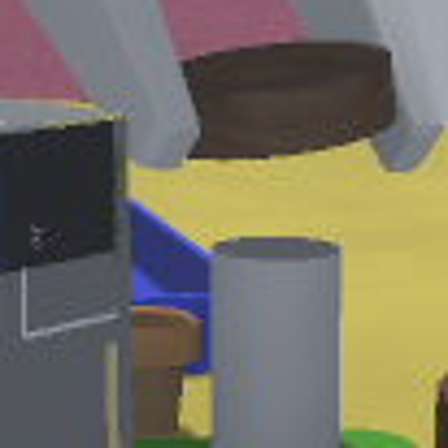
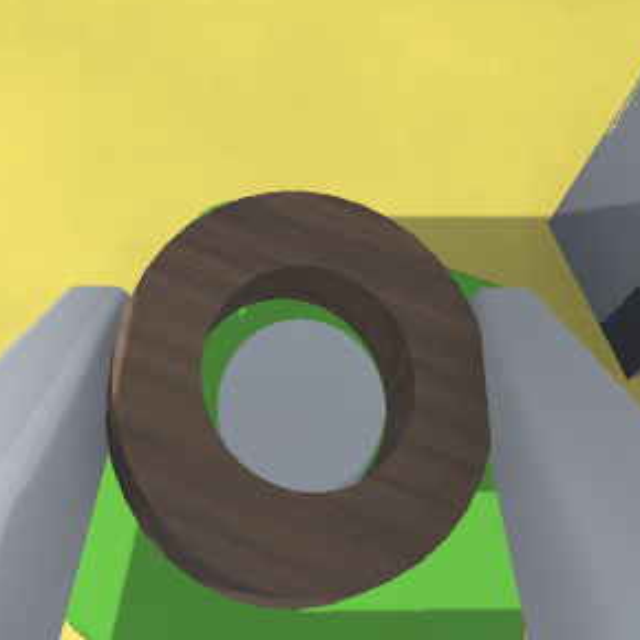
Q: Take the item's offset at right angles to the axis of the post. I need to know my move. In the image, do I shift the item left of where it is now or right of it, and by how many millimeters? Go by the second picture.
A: Right of it, 2.7 mm
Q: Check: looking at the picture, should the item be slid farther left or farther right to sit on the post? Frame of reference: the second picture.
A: Farther right
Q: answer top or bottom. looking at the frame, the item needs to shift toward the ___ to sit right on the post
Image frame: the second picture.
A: top
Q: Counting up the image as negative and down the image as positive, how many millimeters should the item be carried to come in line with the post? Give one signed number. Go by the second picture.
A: -4.4 mm
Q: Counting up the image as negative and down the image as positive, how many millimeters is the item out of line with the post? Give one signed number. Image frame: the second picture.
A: +4.4 mm
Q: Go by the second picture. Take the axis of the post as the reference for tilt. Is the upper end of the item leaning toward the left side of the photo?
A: No
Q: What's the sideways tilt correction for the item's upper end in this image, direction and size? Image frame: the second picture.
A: Left, 8.9°
